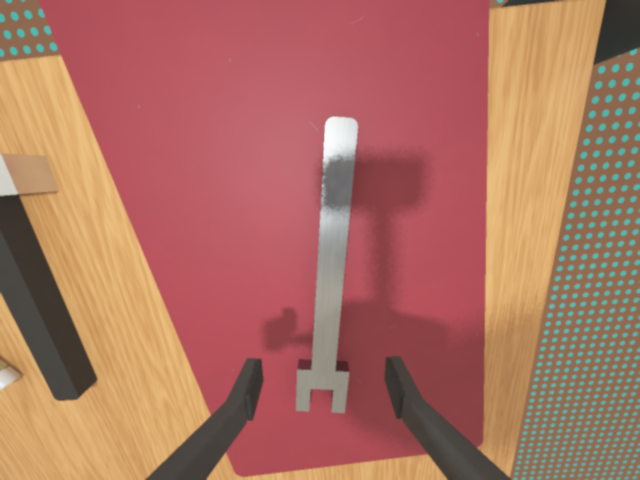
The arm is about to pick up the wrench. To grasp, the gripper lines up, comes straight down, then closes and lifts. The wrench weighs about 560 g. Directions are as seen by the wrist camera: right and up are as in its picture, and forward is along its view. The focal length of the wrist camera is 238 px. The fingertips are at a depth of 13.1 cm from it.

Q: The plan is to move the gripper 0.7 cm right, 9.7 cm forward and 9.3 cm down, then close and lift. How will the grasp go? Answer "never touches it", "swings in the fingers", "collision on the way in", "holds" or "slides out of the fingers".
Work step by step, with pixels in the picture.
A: Open fingertips: (294, 411) and (364, 410)
Their height above the table: 0.8 cm
Way in: clear.
The fingers overlap it by 0.5 cm from their tips.
Width at the pads: 4.5 cm
Once gripped, the pads press on it head-on.
Weight: about 560 g
Center of mass: (328, 301), 11.2 cm horizontally from the middle of where it's gripped
That's more twist than the pads can resist.
Answer: swings in the fingers
